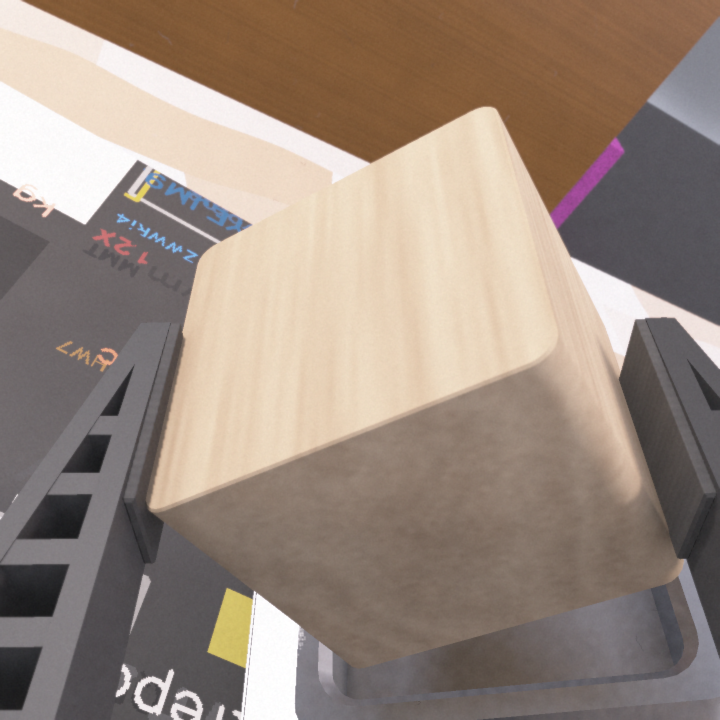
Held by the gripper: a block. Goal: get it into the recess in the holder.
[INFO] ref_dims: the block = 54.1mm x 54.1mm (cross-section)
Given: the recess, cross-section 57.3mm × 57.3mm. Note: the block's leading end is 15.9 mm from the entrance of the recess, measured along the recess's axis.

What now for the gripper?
Swing the block's rear end 20° to the right, pivoting on its leading end. Move the block 1.5 mm further from the camera. Then slide it straight in.

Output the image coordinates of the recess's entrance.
(485, 529)

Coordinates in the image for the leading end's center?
(483, 481)

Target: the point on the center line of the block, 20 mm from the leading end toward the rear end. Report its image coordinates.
(429, 412)

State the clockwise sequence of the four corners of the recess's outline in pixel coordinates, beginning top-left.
(335, 434), (607, 397), (693, 662), (329, 696)

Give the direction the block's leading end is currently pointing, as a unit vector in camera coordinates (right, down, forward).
[0.50, 0.62, 0.60]

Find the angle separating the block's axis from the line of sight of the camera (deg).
41

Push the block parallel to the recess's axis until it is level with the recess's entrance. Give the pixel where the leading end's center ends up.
(490, 535)

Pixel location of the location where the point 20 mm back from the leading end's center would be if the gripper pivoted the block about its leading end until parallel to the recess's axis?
(471, 399)

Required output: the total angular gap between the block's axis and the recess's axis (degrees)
20
